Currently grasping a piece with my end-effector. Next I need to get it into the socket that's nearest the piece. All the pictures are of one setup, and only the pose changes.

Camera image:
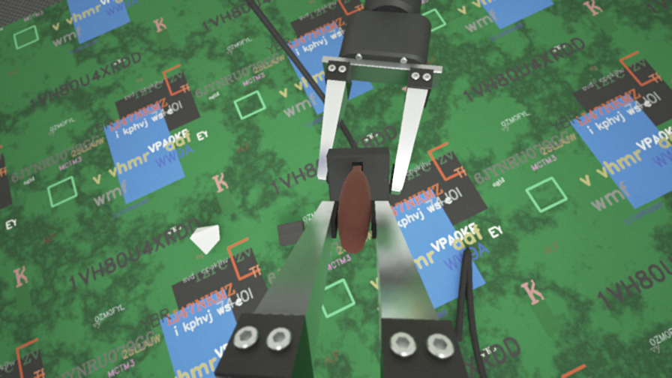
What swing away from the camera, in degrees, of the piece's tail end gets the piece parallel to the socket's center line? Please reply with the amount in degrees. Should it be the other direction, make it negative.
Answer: 0
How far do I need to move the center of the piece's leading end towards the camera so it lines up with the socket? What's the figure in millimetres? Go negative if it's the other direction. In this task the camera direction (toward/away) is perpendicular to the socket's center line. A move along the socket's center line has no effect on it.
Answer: 0.0
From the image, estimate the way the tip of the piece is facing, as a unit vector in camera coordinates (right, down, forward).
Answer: [0.09, -0.43, 0.90]

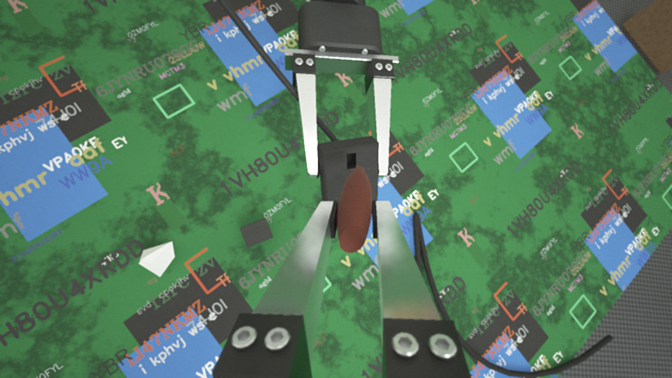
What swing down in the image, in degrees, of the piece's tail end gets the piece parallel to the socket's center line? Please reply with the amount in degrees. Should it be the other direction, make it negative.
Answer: 4
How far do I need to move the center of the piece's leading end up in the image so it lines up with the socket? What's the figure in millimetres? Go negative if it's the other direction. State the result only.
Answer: 0.1
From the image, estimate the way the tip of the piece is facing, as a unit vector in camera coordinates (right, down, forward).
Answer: [0.09, -0.43, 0.90]

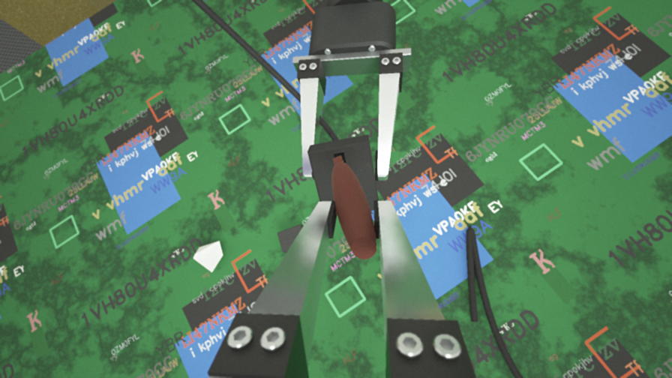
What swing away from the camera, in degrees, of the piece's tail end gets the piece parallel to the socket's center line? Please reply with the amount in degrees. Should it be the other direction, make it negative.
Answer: -9
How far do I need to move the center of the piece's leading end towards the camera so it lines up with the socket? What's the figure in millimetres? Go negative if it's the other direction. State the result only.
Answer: -1.8
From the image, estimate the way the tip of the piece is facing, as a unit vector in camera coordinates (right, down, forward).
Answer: [-0.14, -0.57, 0.81]

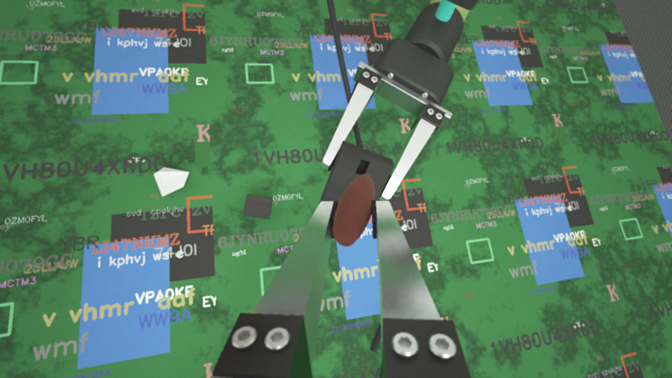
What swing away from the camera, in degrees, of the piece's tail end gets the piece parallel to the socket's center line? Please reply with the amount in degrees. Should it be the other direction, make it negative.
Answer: 4
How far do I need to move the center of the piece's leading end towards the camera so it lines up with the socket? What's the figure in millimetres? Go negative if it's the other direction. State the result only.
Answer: 0.6
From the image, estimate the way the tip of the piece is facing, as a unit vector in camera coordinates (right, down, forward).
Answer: [0.22, -0.31, 0.92]

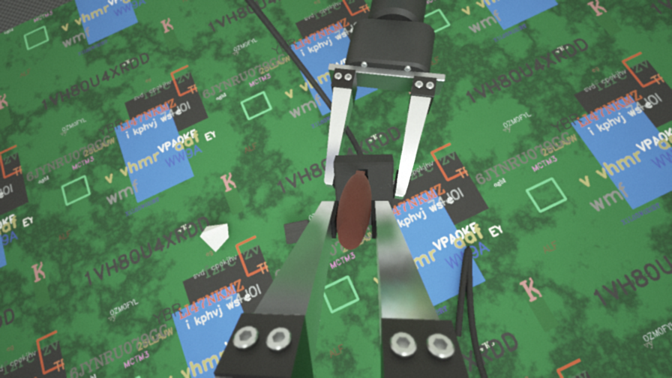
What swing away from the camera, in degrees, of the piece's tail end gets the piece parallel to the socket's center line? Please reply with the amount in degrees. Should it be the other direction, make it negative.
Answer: 6
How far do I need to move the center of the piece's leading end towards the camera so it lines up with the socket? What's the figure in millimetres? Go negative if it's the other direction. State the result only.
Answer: -4.6
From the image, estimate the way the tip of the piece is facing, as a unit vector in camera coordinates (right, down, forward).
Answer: [0.13, -0.36, 0.92]

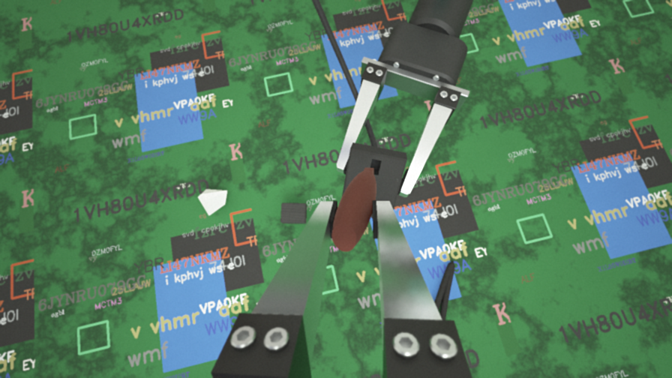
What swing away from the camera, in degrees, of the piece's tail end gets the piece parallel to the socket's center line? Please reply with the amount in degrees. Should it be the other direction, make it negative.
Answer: 0
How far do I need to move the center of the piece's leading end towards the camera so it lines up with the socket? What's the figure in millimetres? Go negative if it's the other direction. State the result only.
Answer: -4.1
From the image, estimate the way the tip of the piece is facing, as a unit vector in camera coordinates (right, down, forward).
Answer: [0.25, -0.40, 0.88]
